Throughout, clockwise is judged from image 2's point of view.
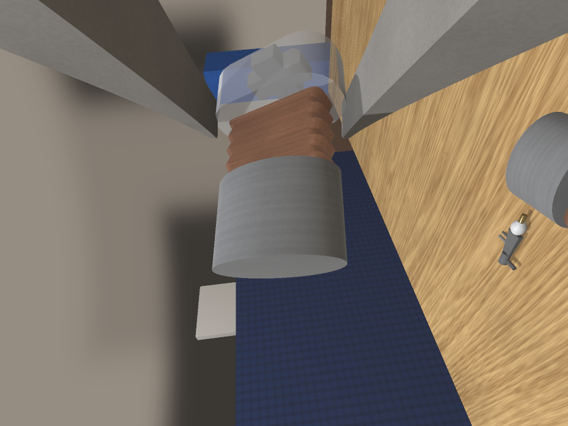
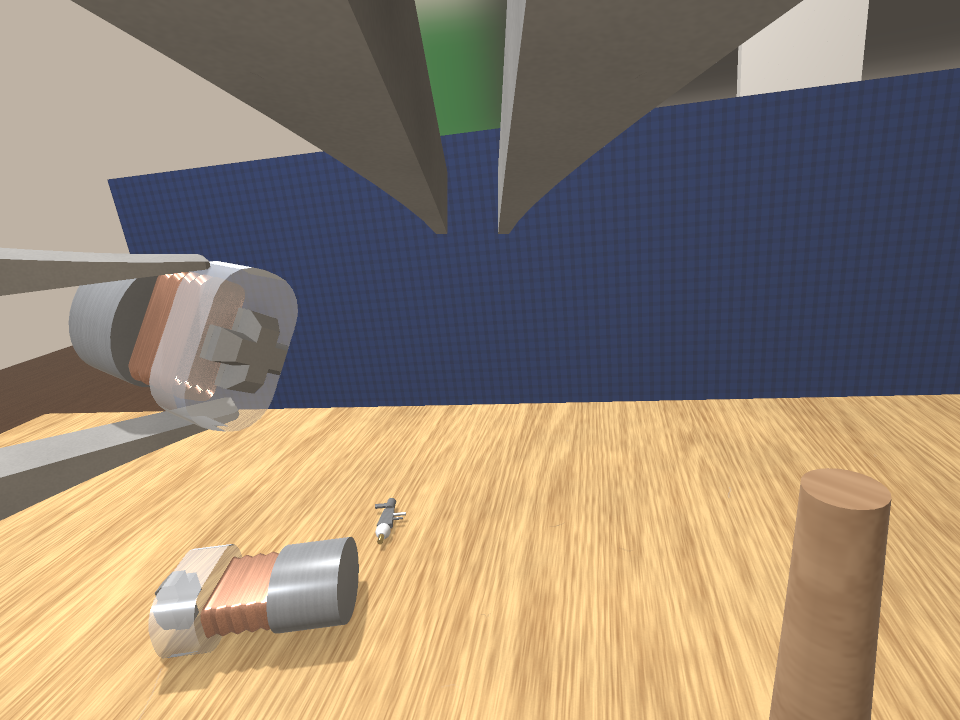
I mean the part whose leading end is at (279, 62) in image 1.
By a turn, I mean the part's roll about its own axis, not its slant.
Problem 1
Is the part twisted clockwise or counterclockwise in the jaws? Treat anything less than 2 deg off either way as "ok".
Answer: clockwise
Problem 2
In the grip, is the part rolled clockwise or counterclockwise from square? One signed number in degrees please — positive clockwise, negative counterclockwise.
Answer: 30
